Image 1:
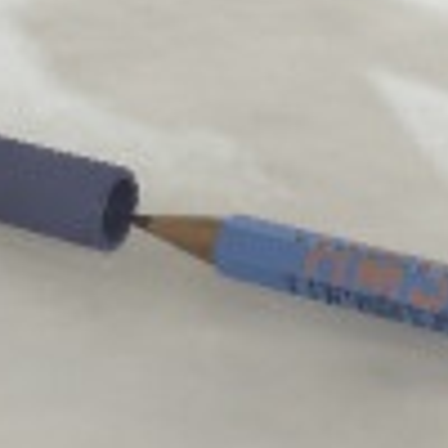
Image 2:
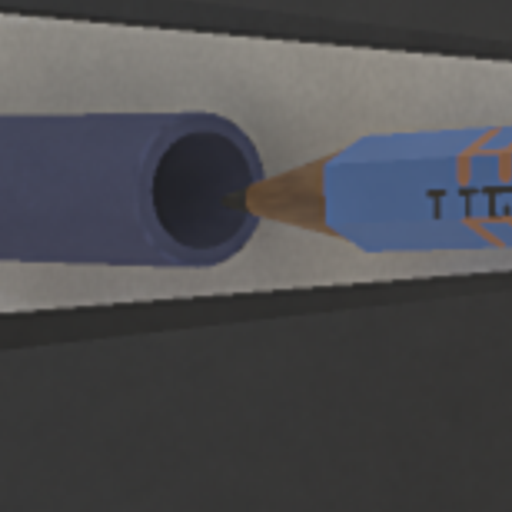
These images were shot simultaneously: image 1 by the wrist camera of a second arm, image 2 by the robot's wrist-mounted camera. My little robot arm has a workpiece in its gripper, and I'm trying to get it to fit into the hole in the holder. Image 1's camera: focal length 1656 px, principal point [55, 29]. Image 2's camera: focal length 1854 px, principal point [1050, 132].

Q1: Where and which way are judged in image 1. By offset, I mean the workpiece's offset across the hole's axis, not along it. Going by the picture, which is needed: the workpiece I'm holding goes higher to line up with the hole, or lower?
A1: higher

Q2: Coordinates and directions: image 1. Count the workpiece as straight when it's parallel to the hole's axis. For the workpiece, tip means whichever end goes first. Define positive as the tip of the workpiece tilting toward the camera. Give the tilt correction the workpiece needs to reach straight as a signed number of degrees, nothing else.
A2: -3

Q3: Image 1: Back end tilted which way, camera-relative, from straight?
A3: Away from the camera.

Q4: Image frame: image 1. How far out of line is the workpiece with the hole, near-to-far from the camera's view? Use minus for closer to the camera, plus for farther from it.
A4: -0.7 mm
